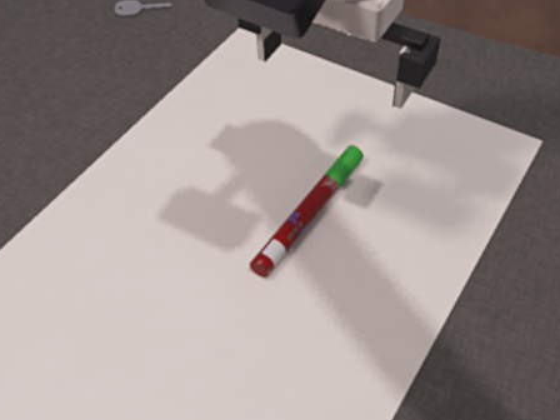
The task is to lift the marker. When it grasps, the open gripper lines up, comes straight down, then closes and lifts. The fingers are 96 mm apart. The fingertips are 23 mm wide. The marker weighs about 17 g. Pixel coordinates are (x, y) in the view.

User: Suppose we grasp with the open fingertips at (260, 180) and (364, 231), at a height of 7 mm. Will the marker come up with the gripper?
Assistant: Yes.
